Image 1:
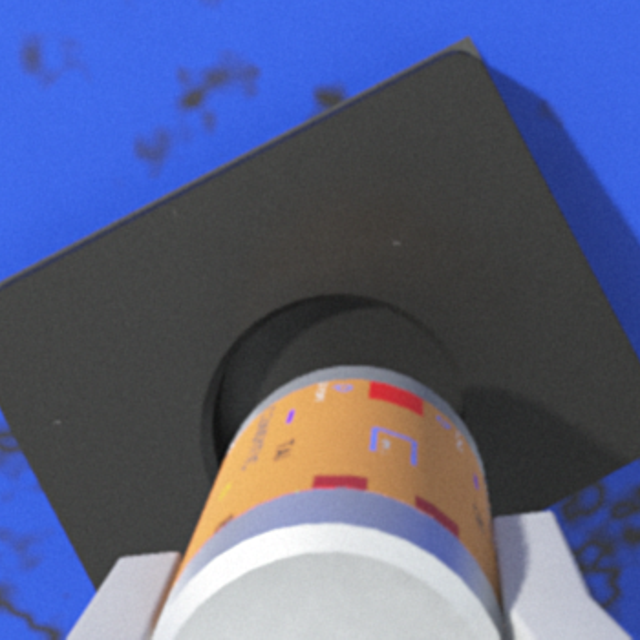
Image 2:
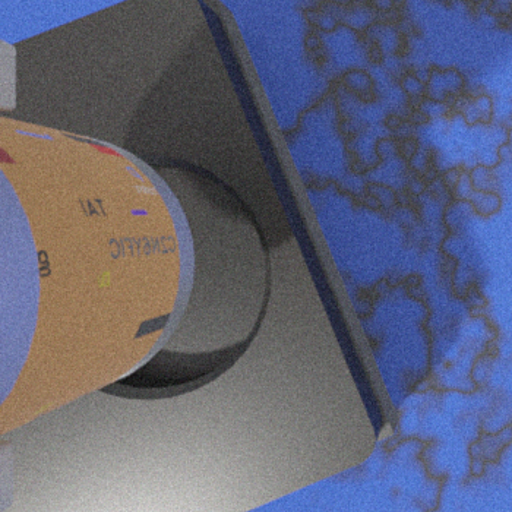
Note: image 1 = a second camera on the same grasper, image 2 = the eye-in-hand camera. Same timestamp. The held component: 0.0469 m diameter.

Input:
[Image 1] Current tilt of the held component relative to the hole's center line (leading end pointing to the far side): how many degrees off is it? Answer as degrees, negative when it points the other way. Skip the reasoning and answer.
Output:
0

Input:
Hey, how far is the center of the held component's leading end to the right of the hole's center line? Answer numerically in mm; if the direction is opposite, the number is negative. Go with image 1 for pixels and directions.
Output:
4.8

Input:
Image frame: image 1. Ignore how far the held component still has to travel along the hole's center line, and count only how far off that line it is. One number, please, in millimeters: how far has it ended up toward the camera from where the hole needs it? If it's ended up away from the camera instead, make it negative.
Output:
+1.9 mm

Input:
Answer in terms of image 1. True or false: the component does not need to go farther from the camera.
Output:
False
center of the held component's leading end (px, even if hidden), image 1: (354, 492)
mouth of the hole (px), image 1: (337, 431)
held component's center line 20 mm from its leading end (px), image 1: (344, 567)
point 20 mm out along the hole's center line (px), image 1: (328, 486)
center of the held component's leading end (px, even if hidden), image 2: (72, 262)
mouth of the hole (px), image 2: (147, 277)
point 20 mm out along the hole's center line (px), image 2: (89, 287)
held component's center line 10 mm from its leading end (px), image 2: (30, 267)
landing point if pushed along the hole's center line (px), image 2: (145, 255)
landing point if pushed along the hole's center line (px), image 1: (362, 425)
